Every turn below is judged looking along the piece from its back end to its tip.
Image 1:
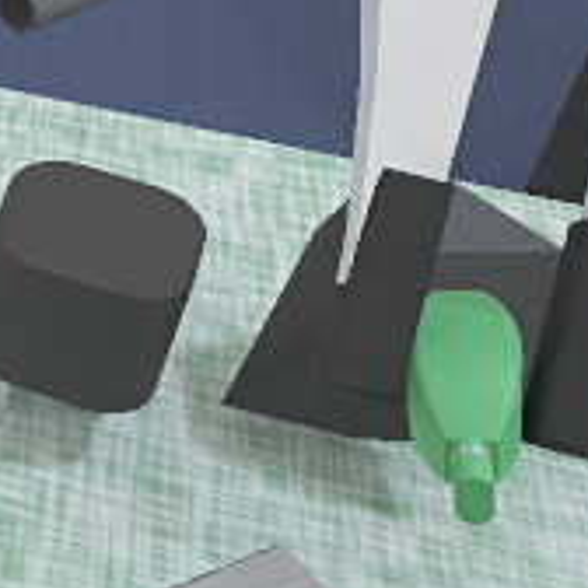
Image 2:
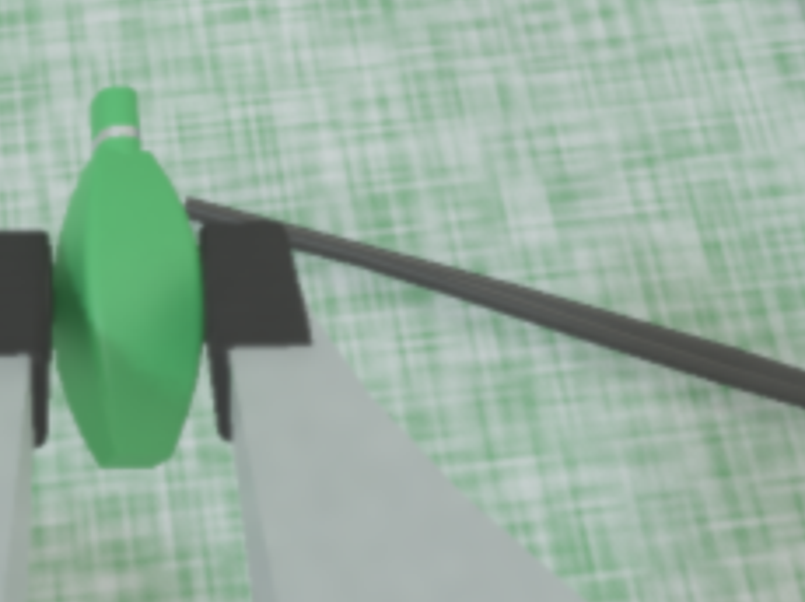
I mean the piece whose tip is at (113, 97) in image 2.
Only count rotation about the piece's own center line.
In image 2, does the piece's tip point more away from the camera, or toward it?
away

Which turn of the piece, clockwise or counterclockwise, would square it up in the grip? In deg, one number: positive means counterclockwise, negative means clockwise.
18

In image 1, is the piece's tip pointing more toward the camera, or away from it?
toward
